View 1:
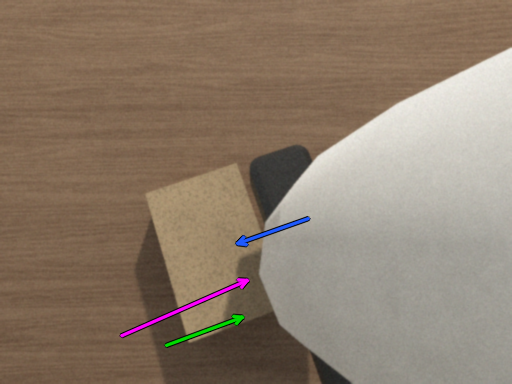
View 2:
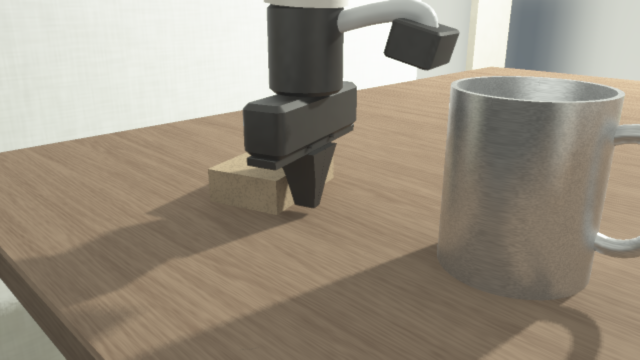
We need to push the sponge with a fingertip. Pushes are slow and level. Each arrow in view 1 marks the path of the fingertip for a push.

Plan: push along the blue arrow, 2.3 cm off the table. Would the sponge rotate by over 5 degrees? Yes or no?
No
